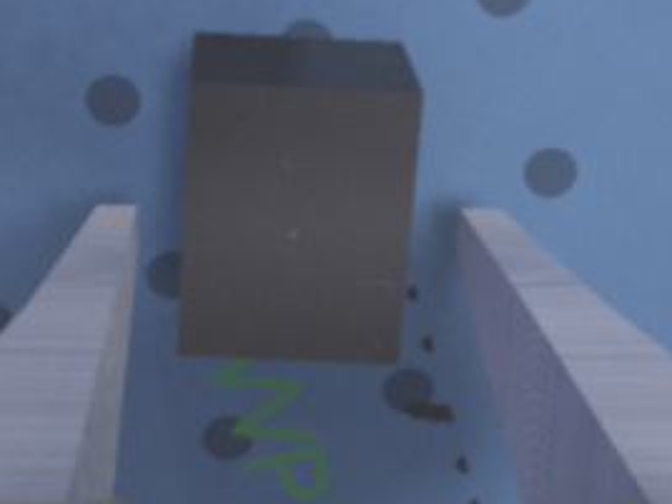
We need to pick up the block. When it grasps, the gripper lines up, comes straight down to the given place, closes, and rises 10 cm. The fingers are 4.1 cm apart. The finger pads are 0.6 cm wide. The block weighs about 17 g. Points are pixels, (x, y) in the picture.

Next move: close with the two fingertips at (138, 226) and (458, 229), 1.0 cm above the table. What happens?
It's held firmly, and lifts cleanly.
